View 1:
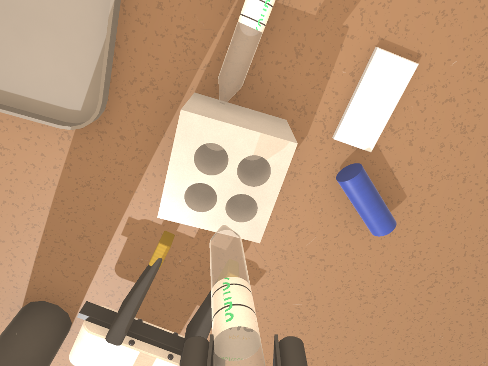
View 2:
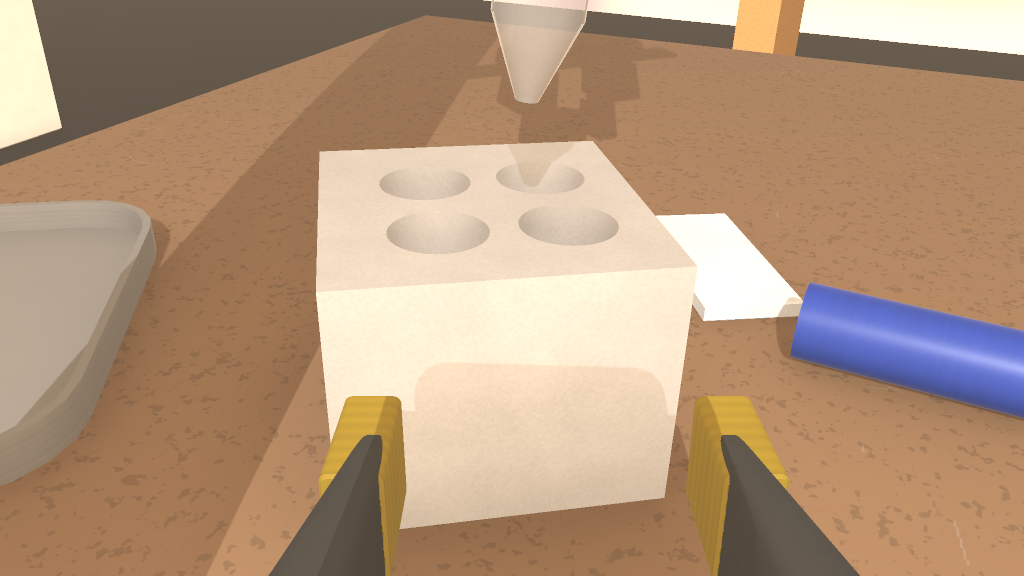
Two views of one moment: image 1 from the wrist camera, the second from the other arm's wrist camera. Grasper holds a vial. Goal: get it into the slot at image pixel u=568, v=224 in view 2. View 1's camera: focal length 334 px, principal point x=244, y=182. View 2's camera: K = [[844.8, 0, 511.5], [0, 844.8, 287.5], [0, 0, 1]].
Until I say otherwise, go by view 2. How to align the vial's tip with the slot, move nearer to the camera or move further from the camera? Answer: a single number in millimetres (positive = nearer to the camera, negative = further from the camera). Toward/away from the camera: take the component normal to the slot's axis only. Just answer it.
-3.4

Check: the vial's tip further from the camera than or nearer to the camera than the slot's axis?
nearer

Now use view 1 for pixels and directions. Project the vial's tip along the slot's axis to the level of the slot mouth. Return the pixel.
x=226, y=205

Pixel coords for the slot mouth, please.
x=241, y=208

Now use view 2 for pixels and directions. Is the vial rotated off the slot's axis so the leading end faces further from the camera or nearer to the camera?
nearer

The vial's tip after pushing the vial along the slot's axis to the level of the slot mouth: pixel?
x=522, y=228

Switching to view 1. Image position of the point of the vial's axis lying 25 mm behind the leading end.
x=226, y=253

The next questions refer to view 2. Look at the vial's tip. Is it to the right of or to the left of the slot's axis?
left

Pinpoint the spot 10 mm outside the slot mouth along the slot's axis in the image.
x=571, y=180

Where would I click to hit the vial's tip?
x=526, y=100

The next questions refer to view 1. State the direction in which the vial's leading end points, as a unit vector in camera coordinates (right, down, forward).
[-0.11, -0.42, 0.90]

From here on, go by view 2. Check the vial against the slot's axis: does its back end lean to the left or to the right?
right

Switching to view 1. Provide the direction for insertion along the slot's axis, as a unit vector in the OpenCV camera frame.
[0.00, -0.42, 0.91]

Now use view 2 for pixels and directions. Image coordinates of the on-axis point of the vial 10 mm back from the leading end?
x=533, y=48

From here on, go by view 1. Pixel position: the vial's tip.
x=224, y=228

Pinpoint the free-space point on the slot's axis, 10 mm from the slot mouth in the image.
x=241, y=216
